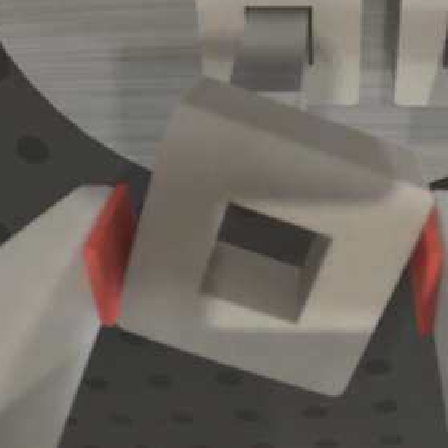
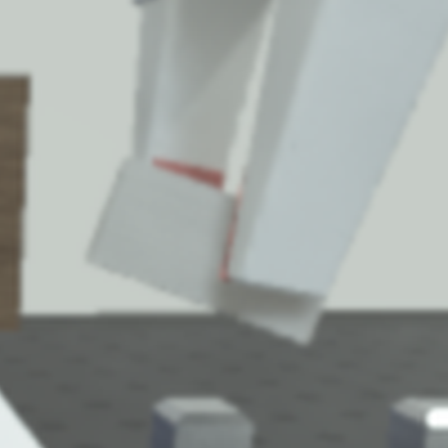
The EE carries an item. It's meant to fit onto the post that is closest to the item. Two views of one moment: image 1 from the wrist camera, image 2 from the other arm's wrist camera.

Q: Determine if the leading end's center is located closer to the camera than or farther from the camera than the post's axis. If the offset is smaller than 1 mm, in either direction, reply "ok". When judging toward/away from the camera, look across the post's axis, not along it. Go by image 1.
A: farther
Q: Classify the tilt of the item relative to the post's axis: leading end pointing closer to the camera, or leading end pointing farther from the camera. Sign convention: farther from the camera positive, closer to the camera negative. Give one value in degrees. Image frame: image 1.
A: 19
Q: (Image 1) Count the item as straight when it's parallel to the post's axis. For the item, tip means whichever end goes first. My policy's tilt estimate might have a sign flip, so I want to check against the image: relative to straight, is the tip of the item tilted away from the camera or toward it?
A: The tip is tilted away from the camera.
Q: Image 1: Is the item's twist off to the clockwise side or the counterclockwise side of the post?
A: clockwise
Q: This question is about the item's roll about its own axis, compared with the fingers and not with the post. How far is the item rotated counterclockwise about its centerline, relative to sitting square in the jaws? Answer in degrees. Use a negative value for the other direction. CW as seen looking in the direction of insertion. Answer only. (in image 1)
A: -20
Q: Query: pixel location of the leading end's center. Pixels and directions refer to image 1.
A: (273, 215)
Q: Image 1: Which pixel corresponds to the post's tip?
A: (264, 129)
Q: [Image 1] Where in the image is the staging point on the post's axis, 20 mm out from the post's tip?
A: (254, 198)
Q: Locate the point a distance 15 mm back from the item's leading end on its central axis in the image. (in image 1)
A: (265, 255)
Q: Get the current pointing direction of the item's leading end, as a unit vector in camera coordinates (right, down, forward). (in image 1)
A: [-0.02, -0.37, 0.93]
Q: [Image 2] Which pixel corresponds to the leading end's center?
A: (193, 300)
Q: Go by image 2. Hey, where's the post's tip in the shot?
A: (202, 405)
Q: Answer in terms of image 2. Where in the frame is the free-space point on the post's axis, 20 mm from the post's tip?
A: (209, 297)
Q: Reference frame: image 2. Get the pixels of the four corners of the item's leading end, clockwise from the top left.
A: (82, 260), (99, 263), (289, 334), (308, 345)
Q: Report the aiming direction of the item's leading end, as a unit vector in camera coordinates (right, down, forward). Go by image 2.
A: [-0.35, 0.93, 0.13]
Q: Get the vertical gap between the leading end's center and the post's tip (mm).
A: 20 mm
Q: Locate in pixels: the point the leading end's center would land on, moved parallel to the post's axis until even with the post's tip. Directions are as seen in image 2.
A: (186, 408)
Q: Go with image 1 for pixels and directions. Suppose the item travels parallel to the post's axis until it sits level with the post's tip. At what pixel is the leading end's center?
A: (281, 146)
